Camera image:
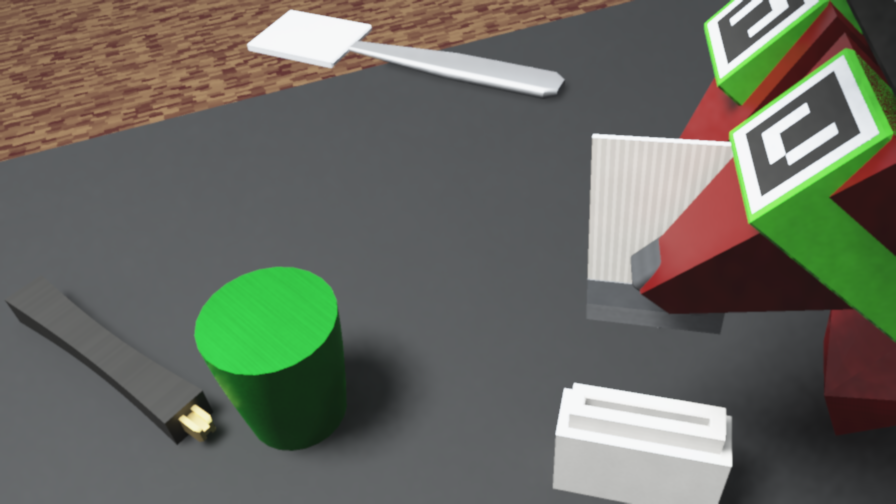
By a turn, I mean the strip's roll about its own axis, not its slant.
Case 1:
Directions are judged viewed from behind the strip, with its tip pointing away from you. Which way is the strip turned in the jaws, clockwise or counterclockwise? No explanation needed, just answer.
clockwise
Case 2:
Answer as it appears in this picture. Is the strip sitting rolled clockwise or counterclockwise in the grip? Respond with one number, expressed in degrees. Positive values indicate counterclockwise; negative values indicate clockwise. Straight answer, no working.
-7
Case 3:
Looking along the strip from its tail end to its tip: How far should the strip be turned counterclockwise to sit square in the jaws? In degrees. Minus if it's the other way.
7
